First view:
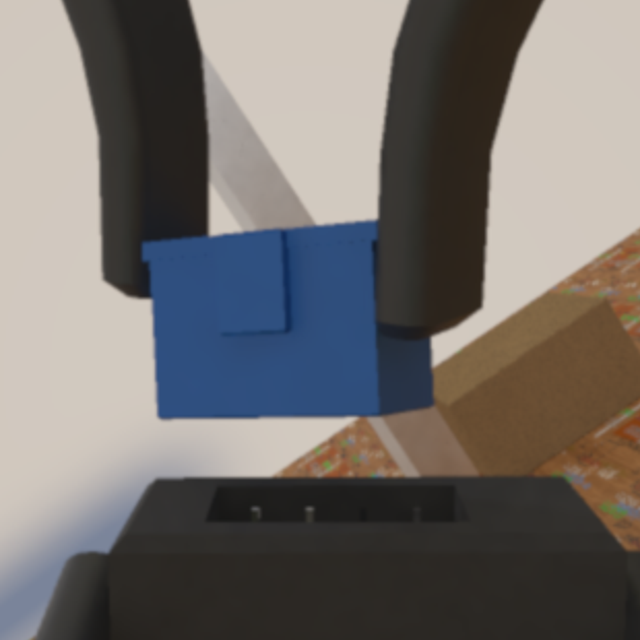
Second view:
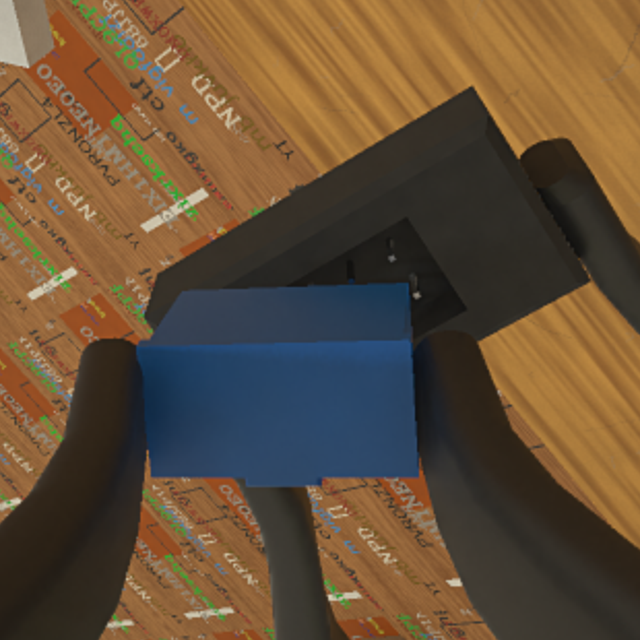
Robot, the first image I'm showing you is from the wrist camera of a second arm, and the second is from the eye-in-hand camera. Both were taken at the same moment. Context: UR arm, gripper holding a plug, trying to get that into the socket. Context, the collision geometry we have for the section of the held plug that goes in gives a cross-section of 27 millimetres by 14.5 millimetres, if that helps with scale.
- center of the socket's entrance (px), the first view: [336, 502]
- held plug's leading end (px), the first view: [295, 413]
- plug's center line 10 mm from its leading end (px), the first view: [291, 323]
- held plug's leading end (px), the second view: [298, 343]
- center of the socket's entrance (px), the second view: [343, 316]
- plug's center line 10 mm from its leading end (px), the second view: [287, 375]
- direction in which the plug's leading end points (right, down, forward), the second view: [0.20, -0.23, 0.95]
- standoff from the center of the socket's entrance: 9.2 mm
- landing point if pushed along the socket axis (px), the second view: [299, 311]
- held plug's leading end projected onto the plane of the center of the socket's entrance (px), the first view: [296, 494]
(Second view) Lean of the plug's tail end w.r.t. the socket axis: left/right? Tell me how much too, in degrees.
6° left
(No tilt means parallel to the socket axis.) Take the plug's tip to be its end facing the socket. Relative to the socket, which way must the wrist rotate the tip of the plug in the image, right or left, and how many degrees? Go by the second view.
Left, 6 degrees
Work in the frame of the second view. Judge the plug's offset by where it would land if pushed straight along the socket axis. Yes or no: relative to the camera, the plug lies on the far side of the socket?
No
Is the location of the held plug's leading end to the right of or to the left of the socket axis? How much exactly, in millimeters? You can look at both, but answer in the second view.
5.6 mm left
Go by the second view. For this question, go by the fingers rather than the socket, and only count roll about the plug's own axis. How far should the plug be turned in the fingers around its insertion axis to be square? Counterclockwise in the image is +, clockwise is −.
-4°
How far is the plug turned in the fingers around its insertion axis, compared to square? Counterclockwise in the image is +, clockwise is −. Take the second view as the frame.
4°
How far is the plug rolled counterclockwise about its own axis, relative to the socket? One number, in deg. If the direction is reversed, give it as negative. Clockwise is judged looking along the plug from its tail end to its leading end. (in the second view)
-27
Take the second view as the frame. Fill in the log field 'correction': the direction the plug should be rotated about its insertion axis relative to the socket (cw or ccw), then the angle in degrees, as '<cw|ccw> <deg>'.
ccw 27
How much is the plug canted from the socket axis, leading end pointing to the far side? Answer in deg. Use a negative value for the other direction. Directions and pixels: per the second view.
6
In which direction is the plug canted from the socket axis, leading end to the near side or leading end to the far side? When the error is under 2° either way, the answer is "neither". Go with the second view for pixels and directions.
far side
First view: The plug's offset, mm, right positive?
-4.4 mm
